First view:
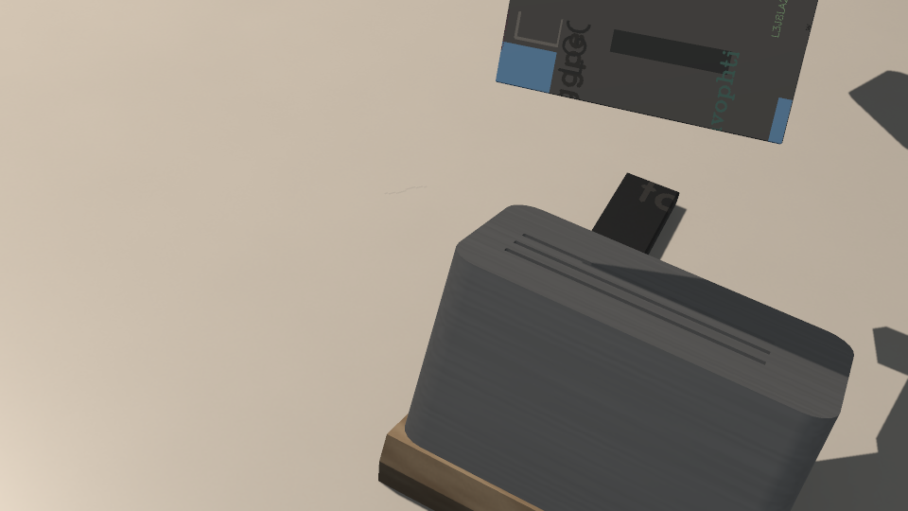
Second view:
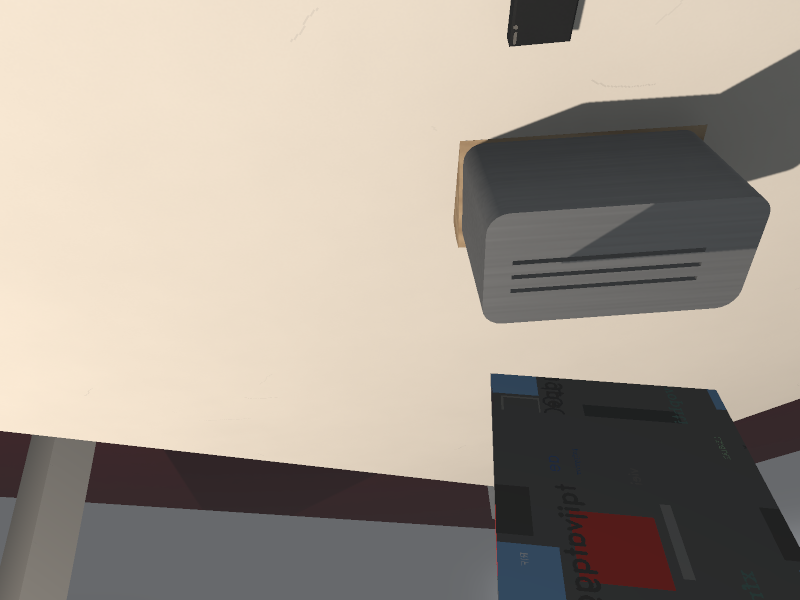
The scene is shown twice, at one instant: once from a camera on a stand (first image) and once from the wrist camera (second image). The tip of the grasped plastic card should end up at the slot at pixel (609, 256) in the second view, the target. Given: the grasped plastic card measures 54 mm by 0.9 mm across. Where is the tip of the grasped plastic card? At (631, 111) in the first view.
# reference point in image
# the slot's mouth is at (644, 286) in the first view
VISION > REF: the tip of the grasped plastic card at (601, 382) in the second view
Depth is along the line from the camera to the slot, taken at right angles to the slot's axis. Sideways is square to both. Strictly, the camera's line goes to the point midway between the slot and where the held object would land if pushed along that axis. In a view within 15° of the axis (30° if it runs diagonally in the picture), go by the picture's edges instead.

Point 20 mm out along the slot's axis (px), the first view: (677, 198)
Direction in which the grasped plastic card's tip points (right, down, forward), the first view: [-0.16, 0.95, 0.26]
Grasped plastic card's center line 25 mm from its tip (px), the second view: (621, 455)
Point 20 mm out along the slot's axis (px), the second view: (634, 300)
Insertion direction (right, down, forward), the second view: [-0.06, -0.62, 0.79]
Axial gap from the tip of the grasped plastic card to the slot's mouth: 36.2 mm
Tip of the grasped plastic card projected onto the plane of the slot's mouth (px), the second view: (562, 292)
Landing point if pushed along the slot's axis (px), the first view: (571, 282)
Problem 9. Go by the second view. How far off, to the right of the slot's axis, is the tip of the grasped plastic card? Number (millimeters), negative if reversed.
-16.1
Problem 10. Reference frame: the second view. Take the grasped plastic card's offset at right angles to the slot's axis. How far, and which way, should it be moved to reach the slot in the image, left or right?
16.1 mm right
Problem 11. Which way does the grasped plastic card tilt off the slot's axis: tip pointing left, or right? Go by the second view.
Right
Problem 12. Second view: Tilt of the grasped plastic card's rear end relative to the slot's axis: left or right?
Left
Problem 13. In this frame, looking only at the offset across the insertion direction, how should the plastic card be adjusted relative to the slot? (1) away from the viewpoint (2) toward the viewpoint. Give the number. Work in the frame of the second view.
2
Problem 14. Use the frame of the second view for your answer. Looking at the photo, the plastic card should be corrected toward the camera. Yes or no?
Yes
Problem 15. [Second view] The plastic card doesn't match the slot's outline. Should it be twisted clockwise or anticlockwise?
anticlockwise
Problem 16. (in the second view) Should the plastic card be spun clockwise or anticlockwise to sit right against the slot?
anticlockwise
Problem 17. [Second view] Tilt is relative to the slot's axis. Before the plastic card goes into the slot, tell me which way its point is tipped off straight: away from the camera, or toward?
Away
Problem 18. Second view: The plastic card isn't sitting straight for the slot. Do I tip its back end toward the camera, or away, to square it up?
Away
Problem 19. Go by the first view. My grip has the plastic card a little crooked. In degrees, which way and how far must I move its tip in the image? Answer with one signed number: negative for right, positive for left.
7.5°
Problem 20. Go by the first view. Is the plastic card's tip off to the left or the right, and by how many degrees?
The right, 7.5°
